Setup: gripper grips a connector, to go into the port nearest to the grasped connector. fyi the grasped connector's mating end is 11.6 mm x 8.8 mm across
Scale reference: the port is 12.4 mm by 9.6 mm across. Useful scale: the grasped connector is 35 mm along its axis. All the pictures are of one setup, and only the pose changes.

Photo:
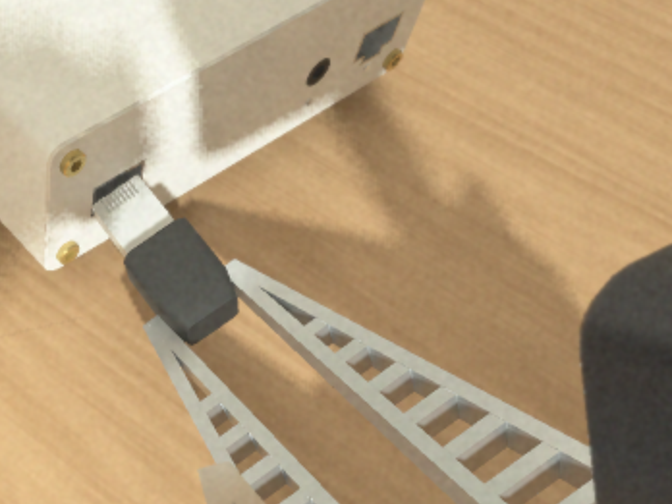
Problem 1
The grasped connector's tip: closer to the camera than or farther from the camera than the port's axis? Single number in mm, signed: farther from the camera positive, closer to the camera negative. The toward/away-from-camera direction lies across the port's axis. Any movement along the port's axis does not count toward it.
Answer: 0

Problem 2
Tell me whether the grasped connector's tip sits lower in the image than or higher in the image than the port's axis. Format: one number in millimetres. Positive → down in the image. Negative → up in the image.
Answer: 2

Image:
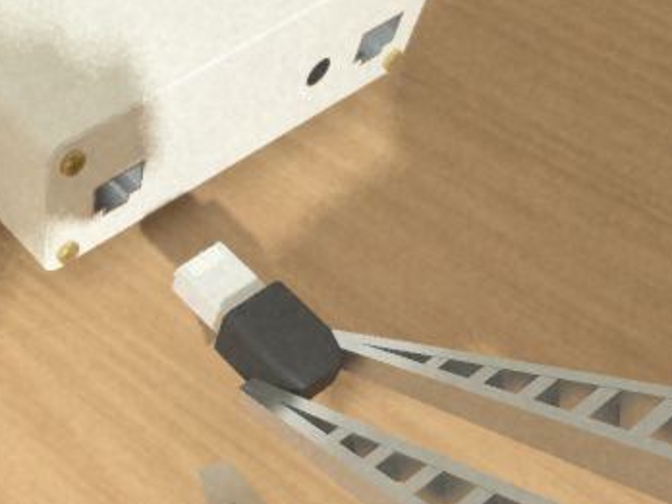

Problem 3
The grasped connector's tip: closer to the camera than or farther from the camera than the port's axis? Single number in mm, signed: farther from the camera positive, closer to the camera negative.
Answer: 0

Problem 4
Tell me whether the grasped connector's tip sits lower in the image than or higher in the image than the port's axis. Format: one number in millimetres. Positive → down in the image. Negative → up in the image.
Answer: 0

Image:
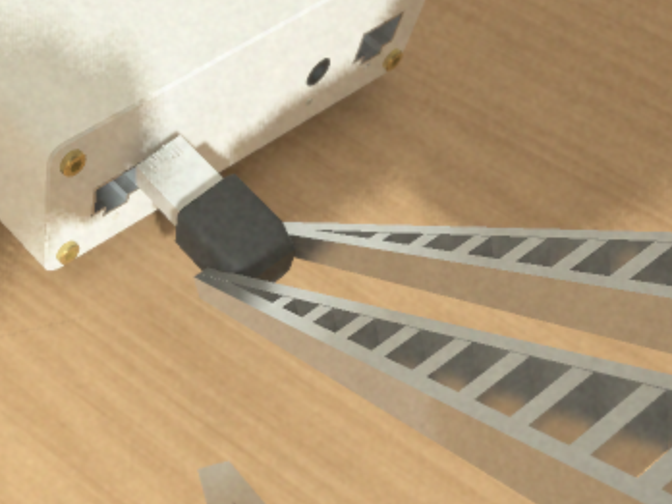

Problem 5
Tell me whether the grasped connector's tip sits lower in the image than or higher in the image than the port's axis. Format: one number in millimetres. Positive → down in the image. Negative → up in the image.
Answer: -10

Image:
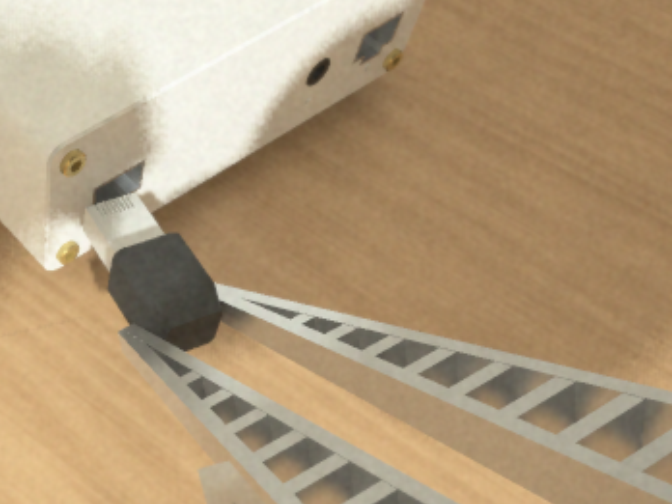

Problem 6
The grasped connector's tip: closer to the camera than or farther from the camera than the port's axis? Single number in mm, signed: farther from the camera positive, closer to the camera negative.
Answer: -3

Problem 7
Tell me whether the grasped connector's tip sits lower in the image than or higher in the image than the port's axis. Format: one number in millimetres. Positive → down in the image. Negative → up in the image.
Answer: 5

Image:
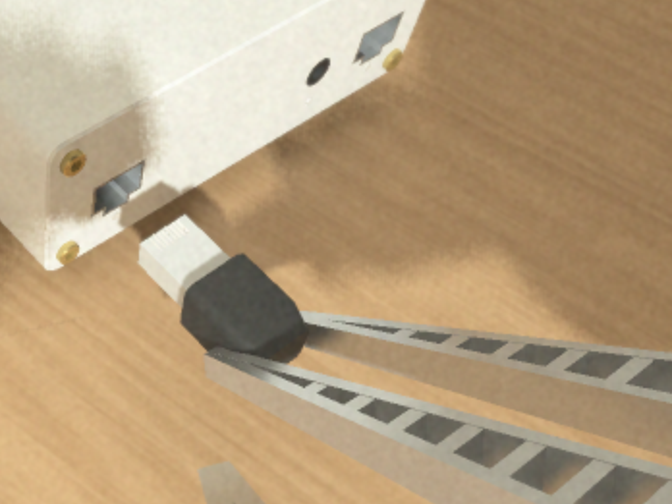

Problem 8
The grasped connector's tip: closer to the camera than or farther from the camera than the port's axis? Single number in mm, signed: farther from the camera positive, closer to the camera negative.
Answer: -4
